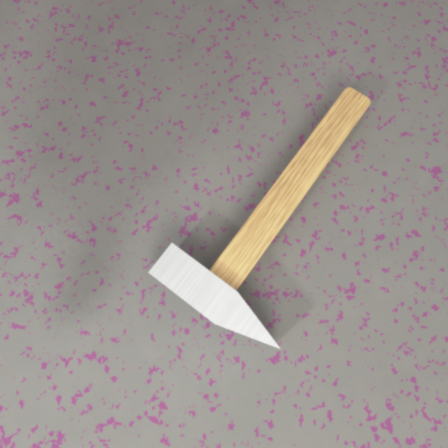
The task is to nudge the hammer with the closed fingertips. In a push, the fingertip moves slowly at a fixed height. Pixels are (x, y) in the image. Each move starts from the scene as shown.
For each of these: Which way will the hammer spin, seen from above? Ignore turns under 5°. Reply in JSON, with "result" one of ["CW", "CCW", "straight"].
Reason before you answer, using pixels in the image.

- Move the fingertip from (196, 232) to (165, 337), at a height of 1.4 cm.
Center of mass: (217, 280)
Looking along the push, its line passes 2.2 cm right of the center of mass.
Pushing on the right turns it counterclockwise.
Answer: {"result": "CCW"}

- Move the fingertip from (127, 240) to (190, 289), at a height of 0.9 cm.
Center of mass: (217, 280)
Looking along the push, its line passes 1.5 cm right of the center of mass.
Pushing on the right turns it counterclockwise.
Answer: {"result": "CCW"}

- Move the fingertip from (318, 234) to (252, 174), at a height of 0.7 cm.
Center of mass: (217, 280)
Looking along the push, its line passes 7.2 cm right of the center of mass.
Pushing on the right turns it counterclockwise.
Answer: {"result": "CCW"}

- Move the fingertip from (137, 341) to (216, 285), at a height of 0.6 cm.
Center of mass: (217, 280)
Looking along the push, its line passes 0.2 cm right of the center of mass.
That leaves almost no lever to turn it.
Answer: {"result": "straight"}

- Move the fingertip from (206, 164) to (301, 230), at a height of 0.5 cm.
Center of mass: (217, 280)
Looking along the push, its line passes 6.3 cm left of the center of mass.
Pushing on the left turns it clockwise.
Answer: {"result": "CW"}
